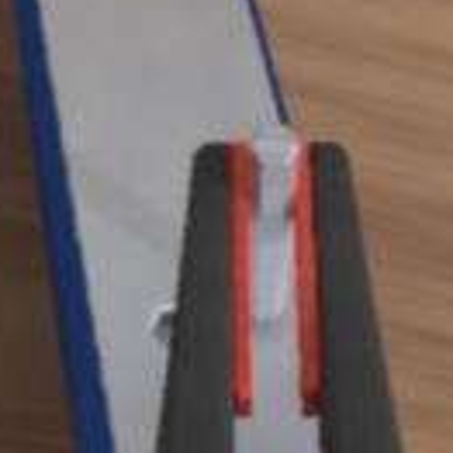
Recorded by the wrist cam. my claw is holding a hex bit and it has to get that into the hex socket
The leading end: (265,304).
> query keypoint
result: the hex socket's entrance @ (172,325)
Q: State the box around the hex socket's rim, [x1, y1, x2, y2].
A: [153, 307, 192, 344]

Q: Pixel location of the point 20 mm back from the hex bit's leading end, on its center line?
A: (268,245)

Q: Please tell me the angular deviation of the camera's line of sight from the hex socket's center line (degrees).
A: 21

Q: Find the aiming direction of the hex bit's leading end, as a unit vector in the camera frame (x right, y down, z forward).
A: [0.00, 0.52, 0.86]

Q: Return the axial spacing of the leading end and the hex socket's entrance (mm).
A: 1.6

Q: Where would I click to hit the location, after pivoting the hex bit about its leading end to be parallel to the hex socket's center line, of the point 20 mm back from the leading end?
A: (283,224)

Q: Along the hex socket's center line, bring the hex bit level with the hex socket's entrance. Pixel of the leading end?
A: (264,310)

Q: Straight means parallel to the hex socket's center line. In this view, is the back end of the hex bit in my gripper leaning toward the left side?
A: Yes

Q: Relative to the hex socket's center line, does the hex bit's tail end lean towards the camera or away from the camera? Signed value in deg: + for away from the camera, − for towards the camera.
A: -6

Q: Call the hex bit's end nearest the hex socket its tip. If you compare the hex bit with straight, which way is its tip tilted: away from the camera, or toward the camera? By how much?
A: Away from the camera, 6 degrees

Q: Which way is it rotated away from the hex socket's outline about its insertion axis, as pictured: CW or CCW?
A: CW

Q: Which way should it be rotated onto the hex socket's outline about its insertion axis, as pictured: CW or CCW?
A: CCW

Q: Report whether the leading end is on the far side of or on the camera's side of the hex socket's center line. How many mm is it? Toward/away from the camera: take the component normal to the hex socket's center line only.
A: 3.4 mm to the far side

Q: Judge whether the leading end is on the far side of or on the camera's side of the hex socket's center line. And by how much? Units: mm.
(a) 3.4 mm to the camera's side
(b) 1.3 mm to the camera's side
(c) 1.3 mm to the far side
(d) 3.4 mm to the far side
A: d
